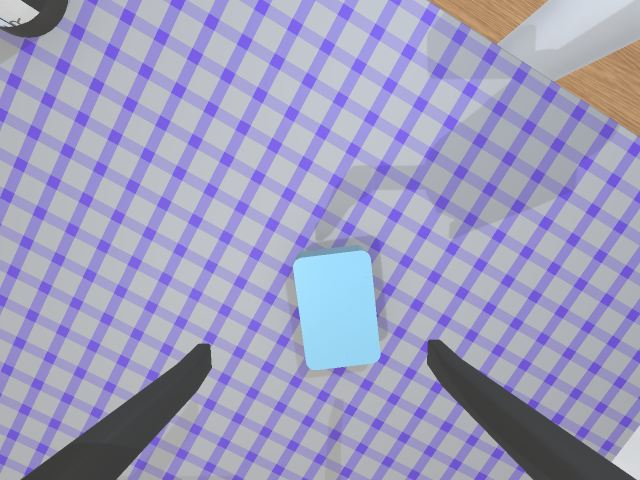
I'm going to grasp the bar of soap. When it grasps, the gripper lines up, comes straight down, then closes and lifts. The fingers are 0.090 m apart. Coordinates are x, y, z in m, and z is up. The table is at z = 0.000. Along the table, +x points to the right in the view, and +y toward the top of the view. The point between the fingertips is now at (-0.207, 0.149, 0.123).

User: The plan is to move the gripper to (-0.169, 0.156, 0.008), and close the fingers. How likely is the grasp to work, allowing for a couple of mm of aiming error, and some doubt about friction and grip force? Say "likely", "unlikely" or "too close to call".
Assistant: unlikely

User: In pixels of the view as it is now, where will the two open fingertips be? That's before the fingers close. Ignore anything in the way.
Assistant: (309, 272) and (424, 270)

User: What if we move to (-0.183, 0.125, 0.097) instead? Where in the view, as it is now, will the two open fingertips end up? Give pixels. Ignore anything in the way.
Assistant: (277, 374) and (453, 371)

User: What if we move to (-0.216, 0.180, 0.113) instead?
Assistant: (194, 276) and (400, 273)

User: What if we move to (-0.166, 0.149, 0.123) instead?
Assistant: (309, 356) and (524, 352)

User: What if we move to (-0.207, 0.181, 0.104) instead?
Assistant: (221, 270) and (416, 267)
